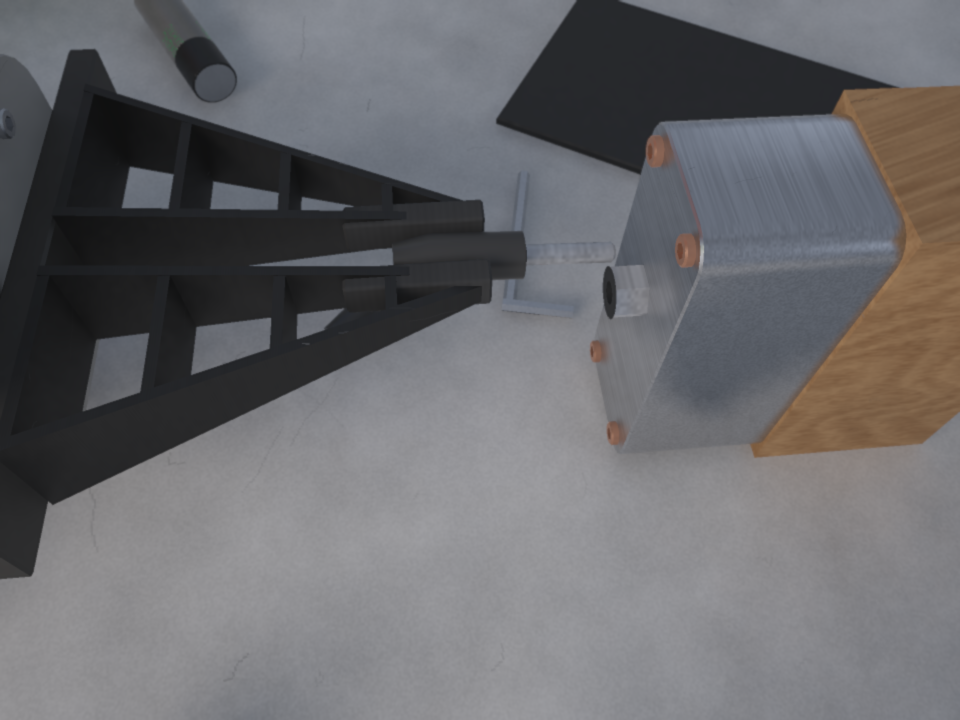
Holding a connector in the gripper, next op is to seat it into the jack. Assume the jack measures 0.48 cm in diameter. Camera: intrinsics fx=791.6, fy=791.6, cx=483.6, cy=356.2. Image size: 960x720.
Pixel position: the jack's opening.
[609, 292]
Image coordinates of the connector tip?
[613, 252]
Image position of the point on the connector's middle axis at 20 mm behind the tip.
[511, 255]
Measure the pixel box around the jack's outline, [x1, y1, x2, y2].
[606, 280, 612, 304]
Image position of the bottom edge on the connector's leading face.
[613, 259]
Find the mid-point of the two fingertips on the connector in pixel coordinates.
[486, 250]
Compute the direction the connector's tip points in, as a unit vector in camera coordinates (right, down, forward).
[0.99, -0.05, 0.13]
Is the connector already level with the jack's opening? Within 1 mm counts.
Yes
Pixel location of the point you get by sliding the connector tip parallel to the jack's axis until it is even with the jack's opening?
[614, 252]
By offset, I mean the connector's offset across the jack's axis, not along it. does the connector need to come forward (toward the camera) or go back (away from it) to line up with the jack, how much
back, 5.6 mm
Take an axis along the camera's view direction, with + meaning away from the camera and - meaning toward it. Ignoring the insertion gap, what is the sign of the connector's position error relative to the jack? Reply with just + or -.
-
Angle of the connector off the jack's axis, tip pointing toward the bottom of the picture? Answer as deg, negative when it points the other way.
1.4
